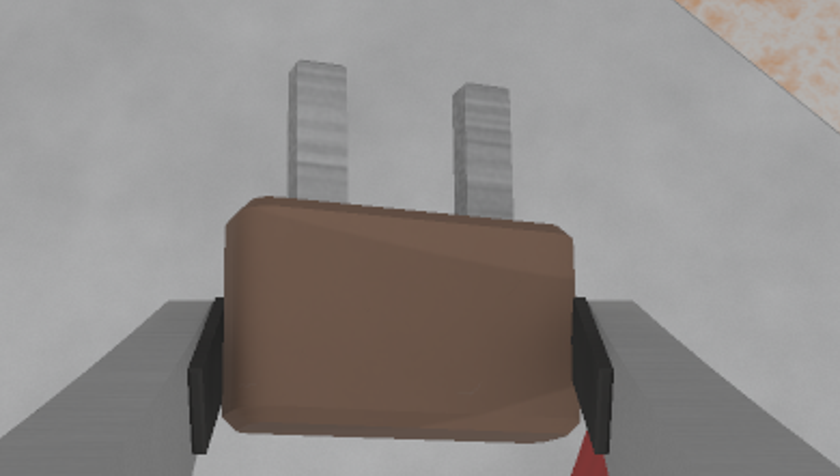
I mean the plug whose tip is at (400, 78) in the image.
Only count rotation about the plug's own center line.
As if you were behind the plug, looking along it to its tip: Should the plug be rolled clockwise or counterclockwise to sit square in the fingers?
counterclockwise
